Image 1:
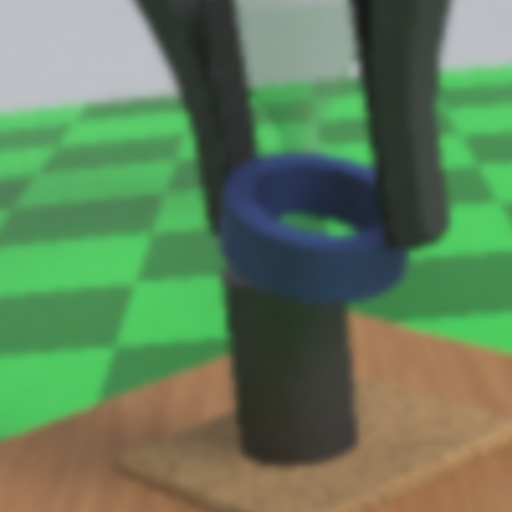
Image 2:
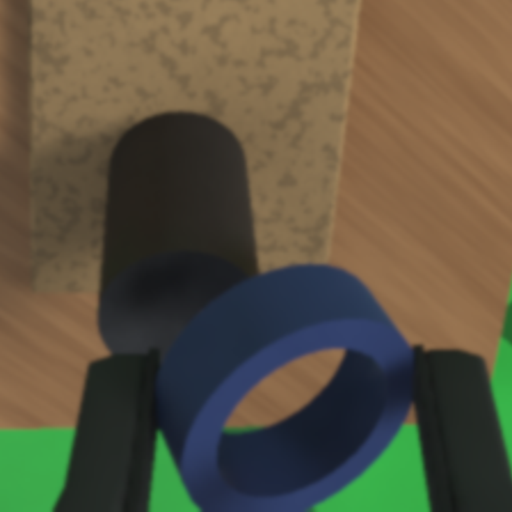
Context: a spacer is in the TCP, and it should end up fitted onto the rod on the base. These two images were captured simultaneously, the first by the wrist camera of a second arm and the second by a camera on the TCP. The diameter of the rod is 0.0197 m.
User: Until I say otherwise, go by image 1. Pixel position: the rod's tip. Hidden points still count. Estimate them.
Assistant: [282, 269]

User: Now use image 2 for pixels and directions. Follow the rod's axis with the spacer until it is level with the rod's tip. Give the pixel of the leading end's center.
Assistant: [265, 332]

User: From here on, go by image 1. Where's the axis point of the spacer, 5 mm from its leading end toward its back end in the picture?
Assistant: [317, 223]

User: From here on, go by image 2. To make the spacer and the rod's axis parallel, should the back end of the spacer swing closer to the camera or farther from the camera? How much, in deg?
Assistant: 3° closer

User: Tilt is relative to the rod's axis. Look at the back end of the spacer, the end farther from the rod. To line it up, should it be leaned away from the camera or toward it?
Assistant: Toward it

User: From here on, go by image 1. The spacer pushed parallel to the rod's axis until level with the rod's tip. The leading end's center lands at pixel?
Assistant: [315, 283]

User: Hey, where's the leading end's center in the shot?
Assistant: [313, 252]

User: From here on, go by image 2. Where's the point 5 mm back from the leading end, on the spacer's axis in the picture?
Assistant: [287, 394]

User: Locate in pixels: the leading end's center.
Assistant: [268, 362]

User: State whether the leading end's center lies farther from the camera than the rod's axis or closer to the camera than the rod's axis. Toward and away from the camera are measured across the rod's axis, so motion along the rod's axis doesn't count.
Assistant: farther

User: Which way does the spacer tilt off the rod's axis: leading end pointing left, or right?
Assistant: left

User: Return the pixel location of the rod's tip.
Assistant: [180, 317]

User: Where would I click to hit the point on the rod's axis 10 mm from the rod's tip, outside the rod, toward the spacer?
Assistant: [182, 381]

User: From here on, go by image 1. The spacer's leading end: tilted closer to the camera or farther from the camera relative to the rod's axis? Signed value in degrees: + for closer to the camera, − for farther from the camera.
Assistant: -16

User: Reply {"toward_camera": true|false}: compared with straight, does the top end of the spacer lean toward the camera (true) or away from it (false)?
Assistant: {"toward_camera": true}
